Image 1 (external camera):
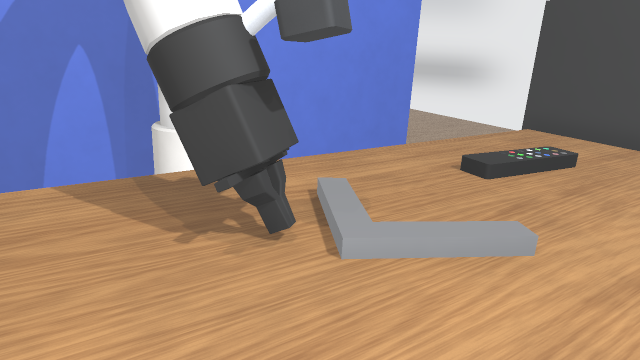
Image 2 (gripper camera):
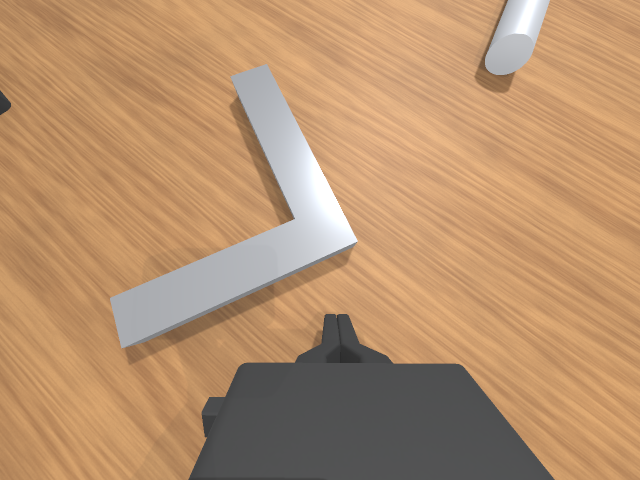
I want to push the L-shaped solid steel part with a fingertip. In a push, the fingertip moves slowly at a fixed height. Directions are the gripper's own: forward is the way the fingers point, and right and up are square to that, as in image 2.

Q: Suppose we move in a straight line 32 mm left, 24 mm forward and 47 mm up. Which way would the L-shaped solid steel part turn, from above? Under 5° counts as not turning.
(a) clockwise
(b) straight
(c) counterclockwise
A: b
